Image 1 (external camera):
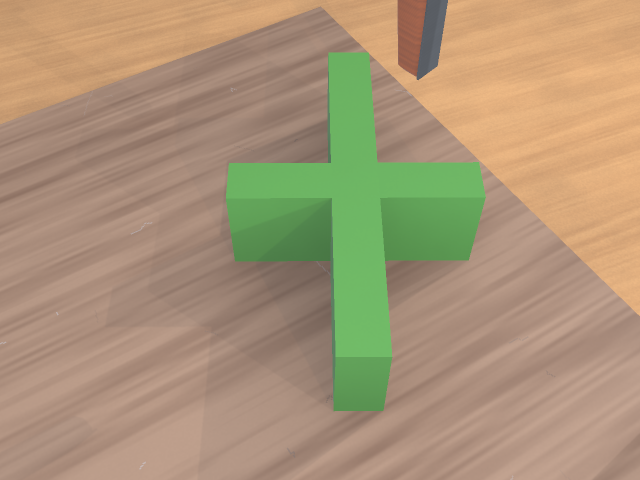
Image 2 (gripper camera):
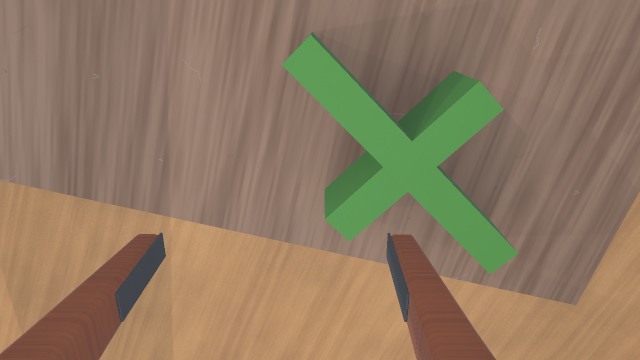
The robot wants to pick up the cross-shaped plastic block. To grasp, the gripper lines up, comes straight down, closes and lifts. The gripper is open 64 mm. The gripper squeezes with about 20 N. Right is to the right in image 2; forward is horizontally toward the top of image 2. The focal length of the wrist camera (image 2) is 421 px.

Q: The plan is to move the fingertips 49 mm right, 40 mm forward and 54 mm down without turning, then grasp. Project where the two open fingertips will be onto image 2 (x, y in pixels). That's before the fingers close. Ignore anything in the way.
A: [331, 77] and [502, 77]

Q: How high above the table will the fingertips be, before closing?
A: 22 mm

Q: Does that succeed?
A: No.

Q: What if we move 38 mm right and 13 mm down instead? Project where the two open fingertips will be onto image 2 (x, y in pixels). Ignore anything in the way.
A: [299, 224] and [501, 224]

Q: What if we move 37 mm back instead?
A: [179, 346] and [380, 346]

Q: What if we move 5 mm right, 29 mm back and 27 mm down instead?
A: [214, 277] and [386, 278]
